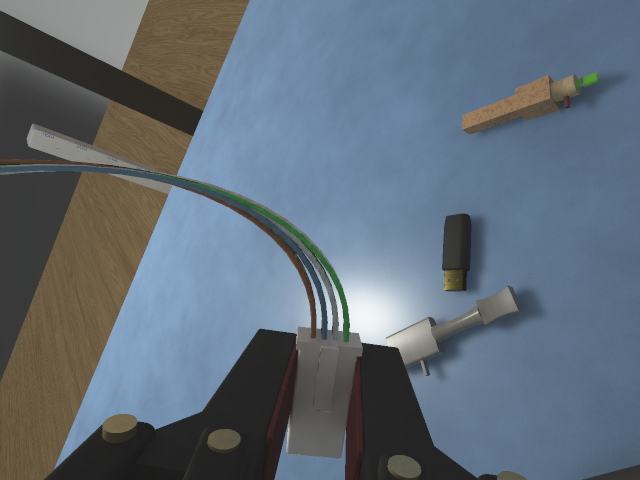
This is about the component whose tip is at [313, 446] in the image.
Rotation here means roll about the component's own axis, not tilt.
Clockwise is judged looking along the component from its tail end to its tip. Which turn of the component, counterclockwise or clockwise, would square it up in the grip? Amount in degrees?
Clockwise, 5.8 degrees
